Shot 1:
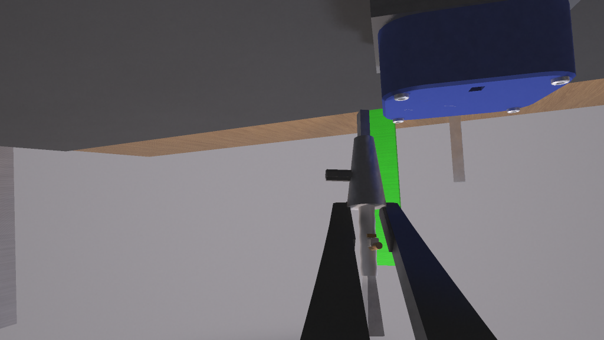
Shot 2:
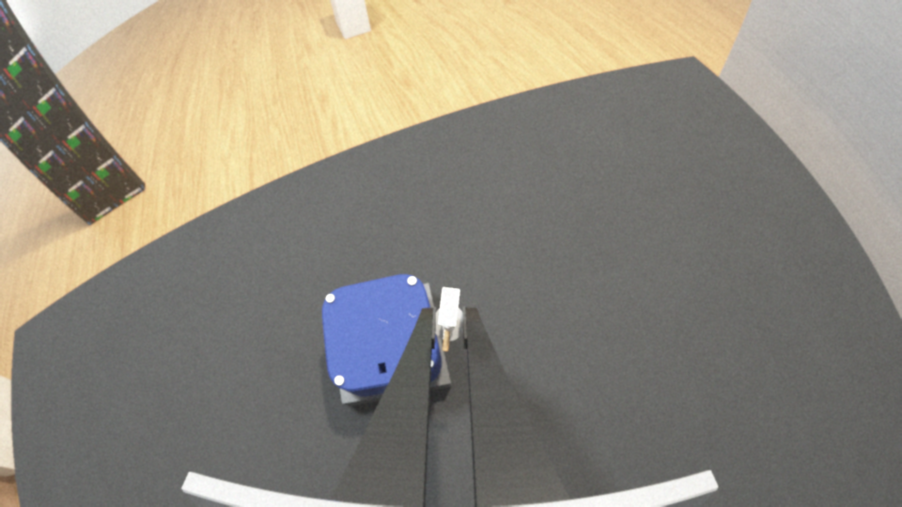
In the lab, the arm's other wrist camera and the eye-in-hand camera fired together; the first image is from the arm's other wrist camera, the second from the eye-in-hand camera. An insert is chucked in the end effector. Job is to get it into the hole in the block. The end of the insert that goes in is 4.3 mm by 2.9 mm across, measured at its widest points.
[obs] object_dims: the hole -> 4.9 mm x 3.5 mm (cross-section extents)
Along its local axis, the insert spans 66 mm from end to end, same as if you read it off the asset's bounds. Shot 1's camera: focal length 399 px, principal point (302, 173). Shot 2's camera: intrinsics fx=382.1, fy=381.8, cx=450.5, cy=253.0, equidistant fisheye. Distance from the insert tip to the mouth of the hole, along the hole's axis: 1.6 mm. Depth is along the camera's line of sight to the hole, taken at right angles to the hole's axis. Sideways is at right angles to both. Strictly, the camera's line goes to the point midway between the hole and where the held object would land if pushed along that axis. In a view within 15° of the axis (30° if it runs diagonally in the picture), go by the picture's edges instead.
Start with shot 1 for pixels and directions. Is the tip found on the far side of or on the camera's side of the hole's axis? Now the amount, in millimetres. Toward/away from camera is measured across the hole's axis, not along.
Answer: 7 mm to the far side

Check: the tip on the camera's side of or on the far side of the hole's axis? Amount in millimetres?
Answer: 7 mm to the far side

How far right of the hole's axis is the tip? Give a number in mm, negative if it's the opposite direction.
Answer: -33

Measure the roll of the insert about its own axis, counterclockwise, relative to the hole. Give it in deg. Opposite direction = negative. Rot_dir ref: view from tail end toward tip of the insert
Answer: -19

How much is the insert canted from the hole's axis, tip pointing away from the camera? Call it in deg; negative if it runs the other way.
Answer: 11

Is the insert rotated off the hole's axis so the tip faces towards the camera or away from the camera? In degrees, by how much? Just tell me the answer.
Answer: 11° away

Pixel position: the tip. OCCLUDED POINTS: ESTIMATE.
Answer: (362, 112)

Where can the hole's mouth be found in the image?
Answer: (476, 89)

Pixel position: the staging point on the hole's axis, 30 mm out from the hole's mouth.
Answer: (485, 196)

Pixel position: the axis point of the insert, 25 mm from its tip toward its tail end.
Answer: (365, 188)

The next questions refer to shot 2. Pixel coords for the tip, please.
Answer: (449, 331)

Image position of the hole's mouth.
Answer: (382, 368)

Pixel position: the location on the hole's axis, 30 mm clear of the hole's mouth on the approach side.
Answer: (364, 351)

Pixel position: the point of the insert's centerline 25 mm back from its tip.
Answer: (449, 324)

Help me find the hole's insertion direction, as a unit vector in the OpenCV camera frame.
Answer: [0.05, 0.47, 0.88]

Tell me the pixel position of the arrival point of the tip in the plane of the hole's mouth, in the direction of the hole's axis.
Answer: (449, 332)

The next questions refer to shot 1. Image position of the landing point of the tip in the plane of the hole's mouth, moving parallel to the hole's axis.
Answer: (362, 107)

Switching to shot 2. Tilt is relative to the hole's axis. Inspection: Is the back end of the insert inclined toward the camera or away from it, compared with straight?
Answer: The back end is inclined 11° toward the camera.

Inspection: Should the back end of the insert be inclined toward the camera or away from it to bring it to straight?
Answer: The back end should be inclined 11° away from the camera.
